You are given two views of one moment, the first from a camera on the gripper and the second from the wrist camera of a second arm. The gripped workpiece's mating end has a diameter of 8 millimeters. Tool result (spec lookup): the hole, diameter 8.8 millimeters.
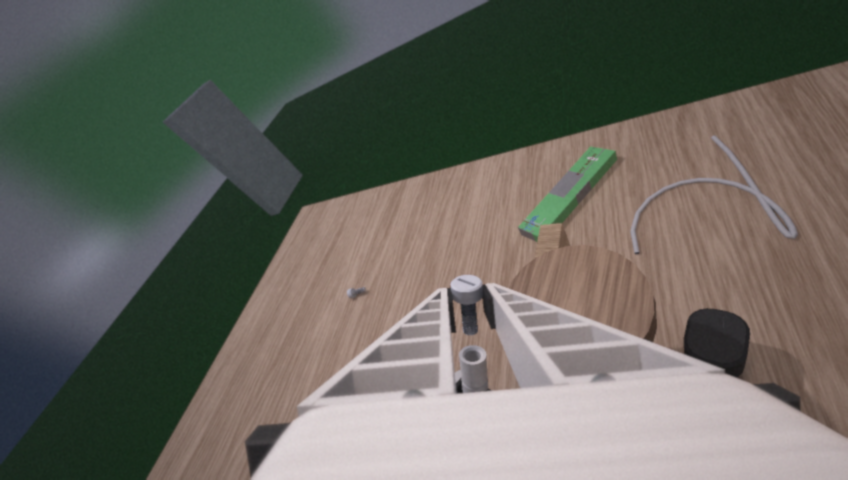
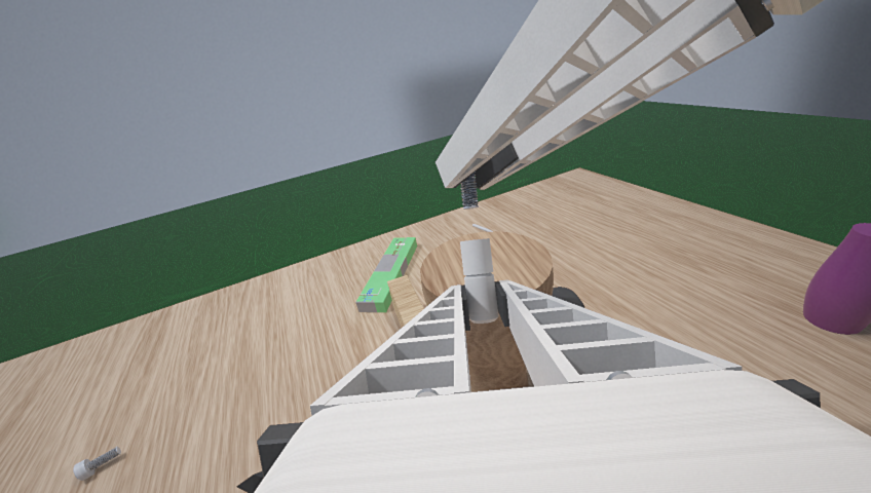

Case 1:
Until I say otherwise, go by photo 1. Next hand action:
It's lined up and straight, so guide it straight in.
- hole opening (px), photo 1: x=472, y=354
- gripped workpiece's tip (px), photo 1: x=470, y=331
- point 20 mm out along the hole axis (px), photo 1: x=469, y=324
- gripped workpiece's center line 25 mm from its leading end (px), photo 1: x=466, y=289
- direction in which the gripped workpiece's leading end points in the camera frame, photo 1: [0.12, 0.91, 0.41]
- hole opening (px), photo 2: x=474, y=240
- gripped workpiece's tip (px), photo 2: x=471, y=208
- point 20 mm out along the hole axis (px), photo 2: x=470, y=199
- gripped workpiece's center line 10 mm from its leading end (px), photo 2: x=468, y=187
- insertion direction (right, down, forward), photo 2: [0.11, 0.99, -0.01]
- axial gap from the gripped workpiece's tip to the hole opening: 15.6 mm
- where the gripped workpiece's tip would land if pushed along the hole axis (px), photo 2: x=474, y=240
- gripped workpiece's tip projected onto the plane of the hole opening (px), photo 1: x=472, y=354
